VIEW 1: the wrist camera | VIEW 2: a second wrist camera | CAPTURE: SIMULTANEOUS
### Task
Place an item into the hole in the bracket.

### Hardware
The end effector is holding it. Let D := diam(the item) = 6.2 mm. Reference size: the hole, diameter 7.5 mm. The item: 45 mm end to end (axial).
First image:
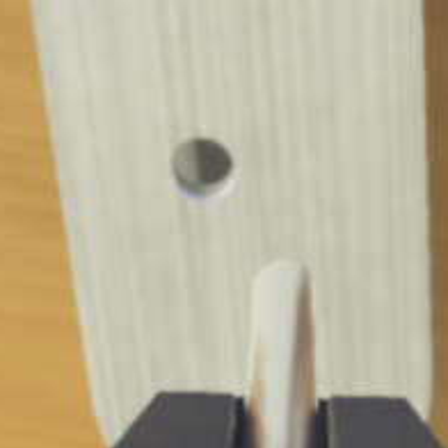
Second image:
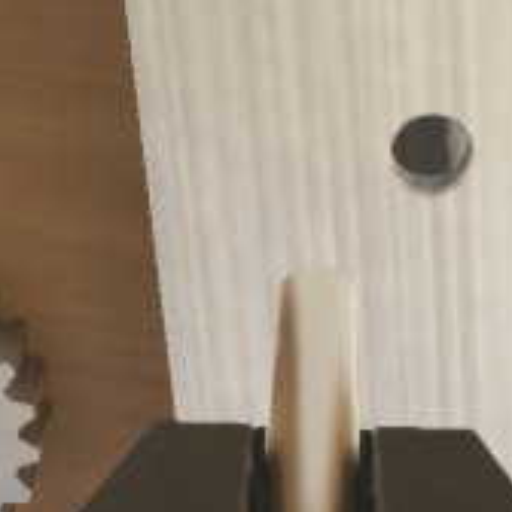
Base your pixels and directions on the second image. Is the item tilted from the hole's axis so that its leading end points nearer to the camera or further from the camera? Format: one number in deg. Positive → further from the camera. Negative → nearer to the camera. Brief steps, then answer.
If it were straight, the item would be seen about 25° from end-on
It's seen about 25° from end-on
Its back end leans 25 - 25 = 0°
Final answer: 0

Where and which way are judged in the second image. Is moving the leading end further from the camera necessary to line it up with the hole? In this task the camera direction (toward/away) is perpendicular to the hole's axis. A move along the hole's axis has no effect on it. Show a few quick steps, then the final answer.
The second image: leading end at (316, 300), hole at (430, 155)
The first image: leading end at (284, 288), hole at (202, 169)
Let g be the gap along the axis, d the offset away from the second image's camera, and s the offset to the right in the second image
s ≈ -10.3 mm
In the second image it looks 10.2 mm out along the axis: 0.36 g + 0.93 d + 0.07 s = 10.2
In the first image it looks 10.5 mm out along the axis: 0.35 g - 0.91 d + 0.22 s = 10.5
Solving: g = 33.4 mm, d = -1.2 mm
Final answer: Yes
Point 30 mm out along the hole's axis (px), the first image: (185, 268)
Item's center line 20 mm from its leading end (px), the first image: (282, 380)
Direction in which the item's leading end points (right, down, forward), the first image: [0.04, -0.50, 0.87]
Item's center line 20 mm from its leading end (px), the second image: (313, 420)
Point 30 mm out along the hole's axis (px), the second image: (445, 288)
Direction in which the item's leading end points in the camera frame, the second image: [0.04, -0.50, 0.87]
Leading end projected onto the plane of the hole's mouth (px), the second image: (320, 149)
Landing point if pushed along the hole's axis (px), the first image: (287, 173)

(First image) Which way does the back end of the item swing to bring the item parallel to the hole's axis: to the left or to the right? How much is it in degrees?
0°
